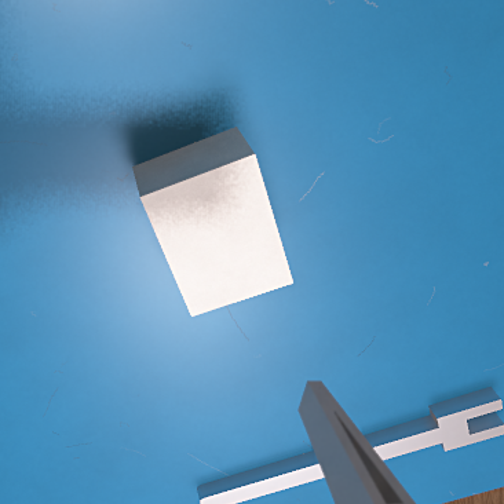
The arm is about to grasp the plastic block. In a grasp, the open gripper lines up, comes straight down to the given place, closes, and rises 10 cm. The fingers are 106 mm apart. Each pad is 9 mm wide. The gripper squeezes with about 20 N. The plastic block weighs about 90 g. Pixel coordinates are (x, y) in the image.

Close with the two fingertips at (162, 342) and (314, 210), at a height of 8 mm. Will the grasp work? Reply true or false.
false
